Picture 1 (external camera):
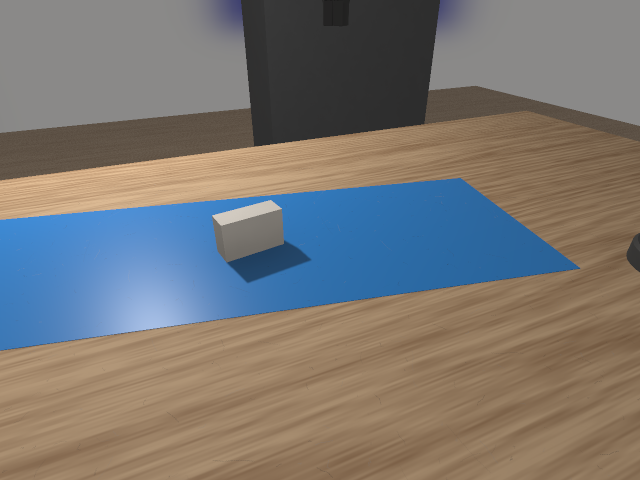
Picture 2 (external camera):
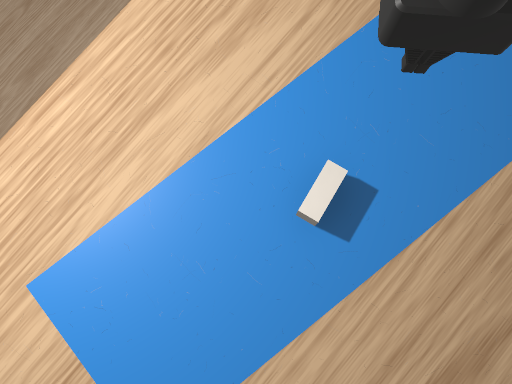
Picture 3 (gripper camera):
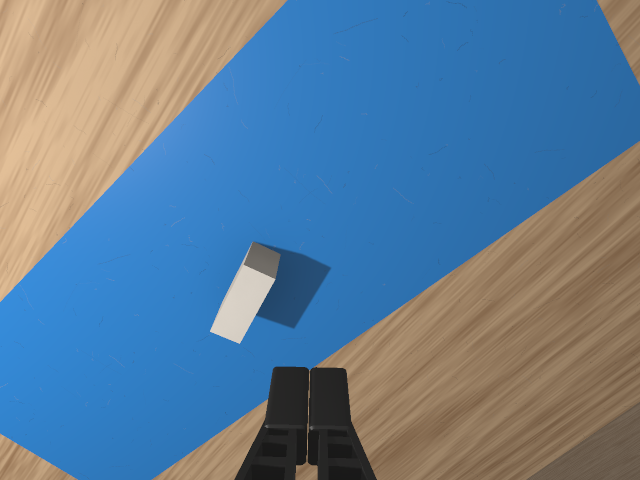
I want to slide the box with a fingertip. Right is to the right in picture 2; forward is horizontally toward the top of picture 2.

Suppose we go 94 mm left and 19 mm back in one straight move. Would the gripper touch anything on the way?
No.
